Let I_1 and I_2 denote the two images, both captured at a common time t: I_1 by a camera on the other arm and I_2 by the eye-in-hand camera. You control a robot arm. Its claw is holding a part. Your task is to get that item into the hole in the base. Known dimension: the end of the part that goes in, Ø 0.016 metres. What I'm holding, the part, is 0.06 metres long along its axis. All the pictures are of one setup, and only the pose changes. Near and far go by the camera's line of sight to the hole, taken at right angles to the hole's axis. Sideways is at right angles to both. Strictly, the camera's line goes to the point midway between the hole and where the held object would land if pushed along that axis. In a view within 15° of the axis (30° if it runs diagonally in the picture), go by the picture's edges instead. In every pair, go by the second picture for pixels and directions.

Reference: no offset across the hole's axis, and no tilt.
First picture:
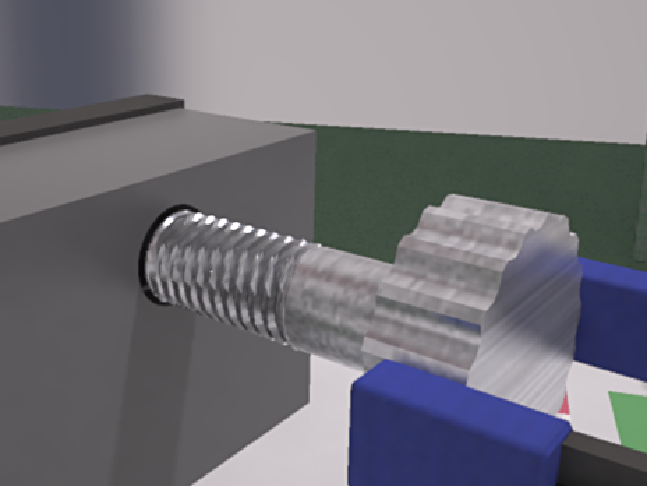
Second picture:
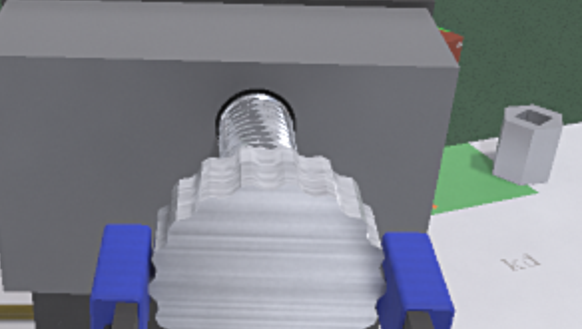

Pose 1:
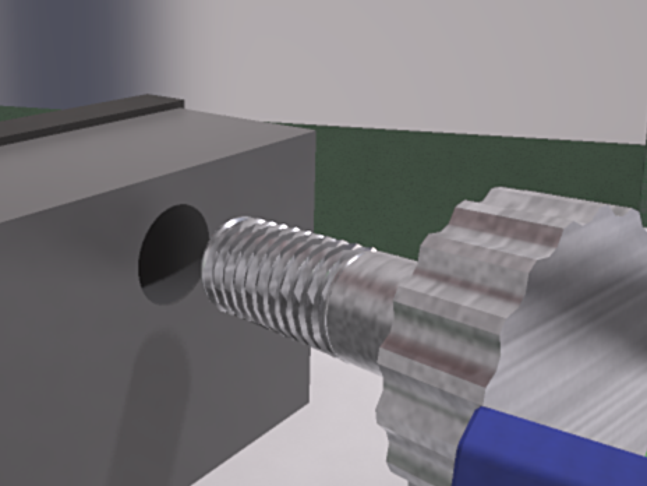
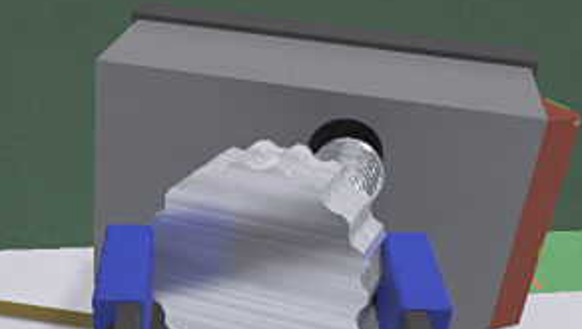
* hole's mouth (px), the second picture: (344, 155)
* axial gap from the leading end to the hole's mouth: 12.2 mm

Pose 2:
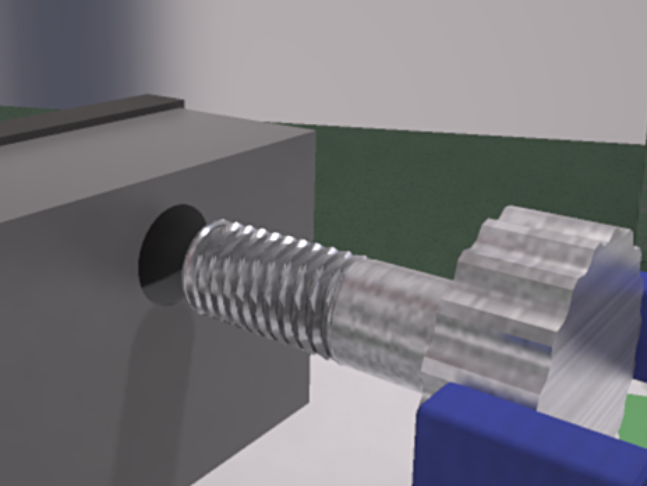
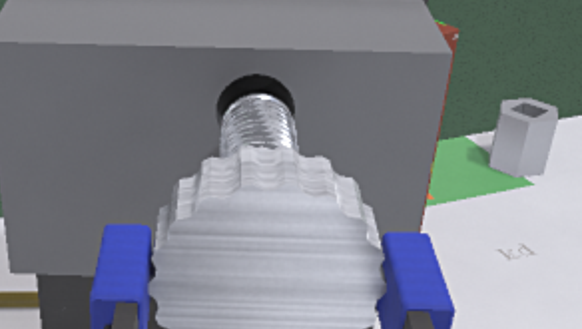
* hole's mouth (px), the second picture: (255, 111)
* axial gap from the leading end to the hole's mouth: 8.0 mm

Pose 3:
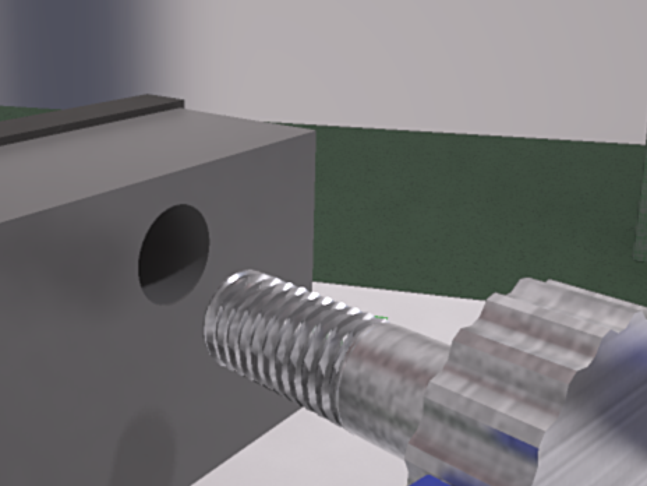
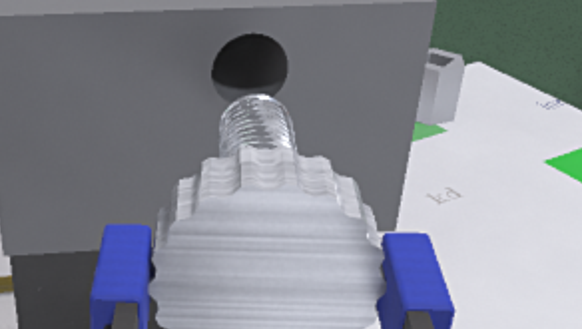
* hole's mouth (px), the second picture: (250, 71)
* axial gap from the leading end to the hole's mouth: 14.8 mm

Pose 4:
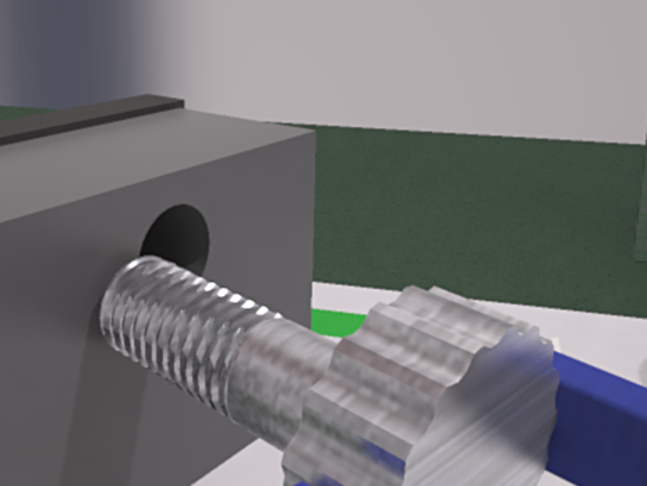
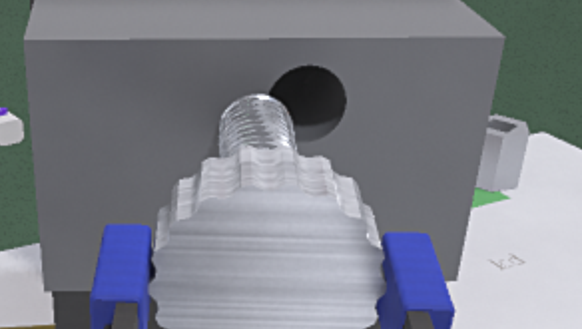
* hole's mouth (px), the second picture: (306, 104)
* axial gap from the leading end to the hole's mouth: 2.0 mm
